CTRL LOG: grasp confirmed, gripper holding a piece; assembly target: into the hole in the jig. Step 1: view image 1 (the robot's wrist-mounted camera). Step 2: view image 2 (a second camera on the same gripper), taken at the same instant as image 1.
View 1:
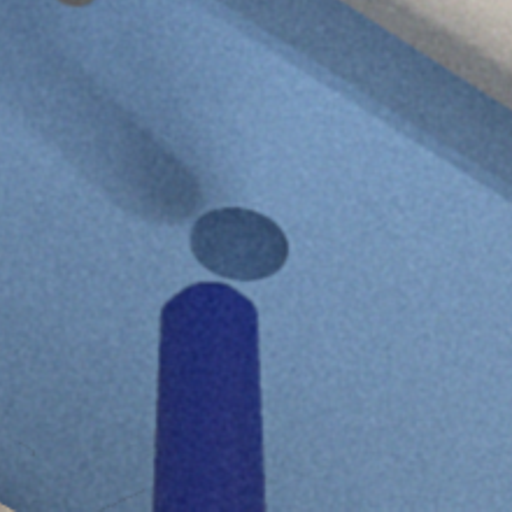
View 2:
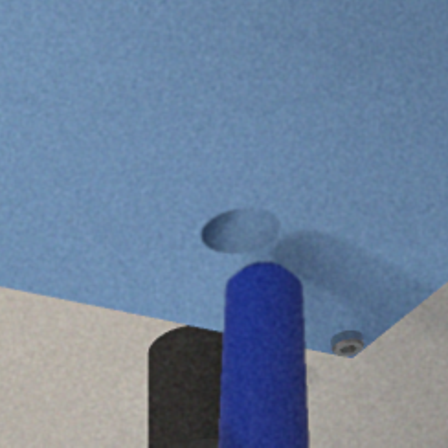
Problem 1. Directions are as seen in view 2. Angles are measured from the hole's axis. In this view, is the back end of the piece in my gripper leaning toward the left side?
Yes
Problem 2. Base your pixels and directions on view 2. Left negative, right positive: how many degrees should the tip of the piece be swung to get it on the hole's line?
-7°
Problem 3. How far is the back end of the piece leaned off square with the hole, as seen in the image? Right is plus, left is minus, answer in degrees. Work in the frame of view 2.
-7°
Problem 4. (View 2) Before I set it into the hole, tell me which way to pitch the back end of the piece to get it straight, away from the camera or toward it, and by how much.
Away from the camera by 5°
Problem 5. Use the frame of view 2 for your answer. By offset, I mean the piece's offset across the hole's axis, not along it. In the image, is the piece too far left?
No
